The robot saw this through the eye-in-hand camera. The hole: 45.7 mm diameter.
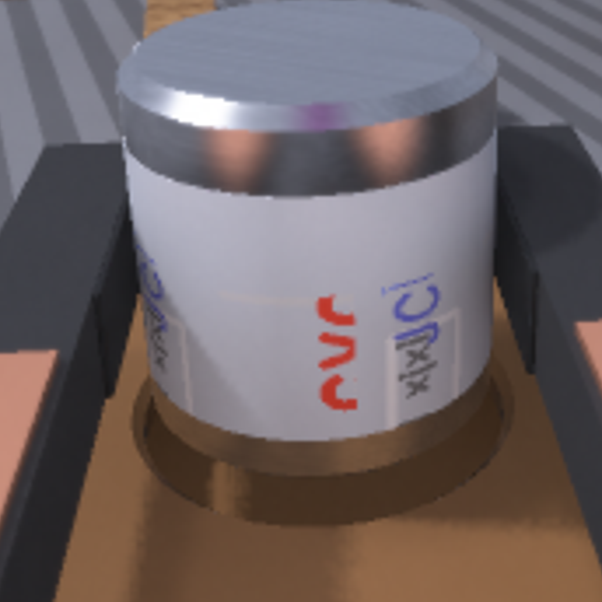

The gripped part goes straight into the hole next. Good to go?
Yes. It's lined up and straight, so guide it straight in.
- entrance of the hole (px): (324, 396)
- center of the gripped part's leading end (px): (323, 380)
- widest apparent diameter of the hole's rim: 361 px
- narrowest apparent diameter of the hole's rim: 211 px
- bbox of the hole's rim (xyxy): [142, 305, 503, 518]
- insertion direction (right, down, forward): [0.01, 0.92, 0.39]
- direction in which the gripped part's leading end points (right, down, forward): [0.01, 0.92, 0.39]
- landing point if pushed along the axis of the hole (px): (324, 400)
